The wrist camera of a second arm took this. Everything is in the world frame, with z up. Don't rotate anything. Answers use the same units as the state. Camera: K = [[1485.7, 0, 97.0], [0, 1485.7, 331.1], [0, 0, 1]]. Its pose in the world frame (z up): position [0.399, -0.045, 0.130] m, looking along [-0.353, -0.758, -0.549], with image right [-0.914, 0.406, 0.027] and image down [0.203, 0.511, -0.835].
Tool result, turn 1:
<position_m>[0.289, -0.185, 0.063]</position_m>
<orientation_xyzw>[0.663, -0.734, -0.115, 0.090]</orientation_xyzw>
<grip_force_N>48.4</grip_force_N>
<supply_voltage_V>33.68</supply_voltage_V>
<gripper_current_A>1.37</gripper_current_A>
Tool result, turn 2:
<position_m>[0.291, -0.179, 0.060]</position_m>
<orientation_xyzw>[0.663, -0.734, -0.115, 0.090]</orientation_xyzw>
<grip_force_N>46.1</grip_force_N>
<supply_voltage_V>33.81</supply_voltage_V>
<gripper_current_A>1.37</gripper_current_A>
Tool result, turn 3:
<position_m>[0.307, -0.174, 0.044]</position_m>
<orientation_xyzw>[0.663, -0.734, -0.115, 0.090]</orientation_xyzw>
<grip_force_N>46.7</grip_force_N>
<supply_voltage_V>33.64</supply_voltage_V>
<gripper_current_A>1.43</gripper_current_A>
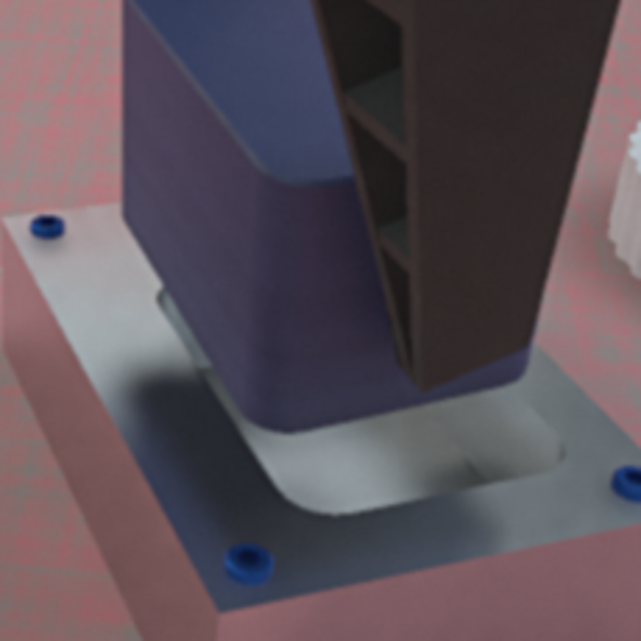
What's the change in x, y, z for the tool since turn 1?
[0.018, 0.011, -0.019]
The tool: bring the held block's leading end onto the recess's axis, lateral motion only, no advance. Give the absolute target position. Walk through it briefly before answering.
Now at [0.307, -0.174, 0.044]
Move by [-0.005, 0.003, 0.000]
x: 0.307 - 0.005 = 0.302
y: -0.174 + 0.003 = -0.171
z: 0.044 + 0.000 = 0.044
Final answer: [0.302, -0.171, 0.044]
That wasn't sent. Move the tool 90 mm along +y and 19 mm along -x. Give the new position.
[0.288, -0.084, 0.044]
